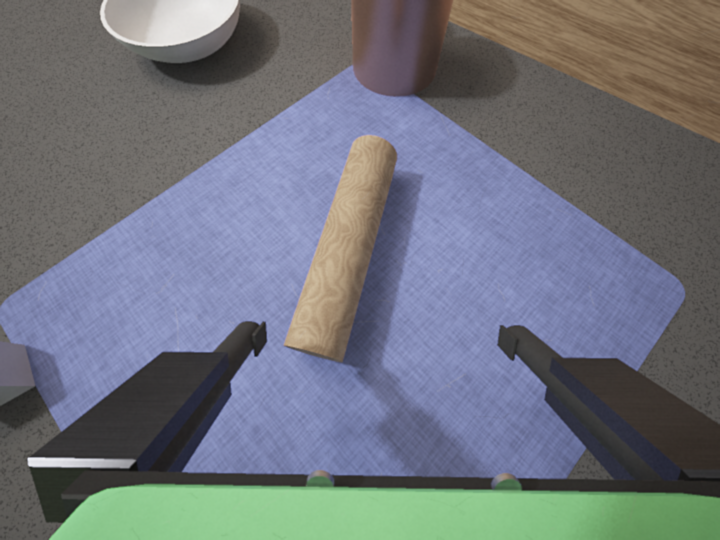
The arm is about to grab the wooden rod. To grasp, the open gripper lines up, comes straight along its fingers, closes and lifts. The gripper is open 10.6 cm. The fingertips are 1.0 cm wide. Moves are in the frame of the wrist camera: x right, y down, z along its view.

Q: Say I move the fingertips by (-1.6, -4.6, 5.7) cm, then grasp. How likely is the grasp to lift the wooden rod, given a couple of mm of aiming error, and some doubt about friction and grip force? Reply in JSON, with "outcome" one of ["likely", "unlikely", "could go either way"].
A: {"outcome": "could go either way"}

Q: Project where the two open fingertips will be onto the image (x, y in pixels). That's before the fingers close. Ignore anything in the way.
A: (268, 242) and (433, 244)

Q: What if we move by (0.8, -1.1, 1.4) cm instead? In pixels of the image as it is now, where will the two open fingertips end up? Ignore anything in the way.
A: (291, 304) and (501, 307)

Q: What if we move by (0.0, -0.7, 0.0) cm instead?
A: (267, 316) and (498, 319)
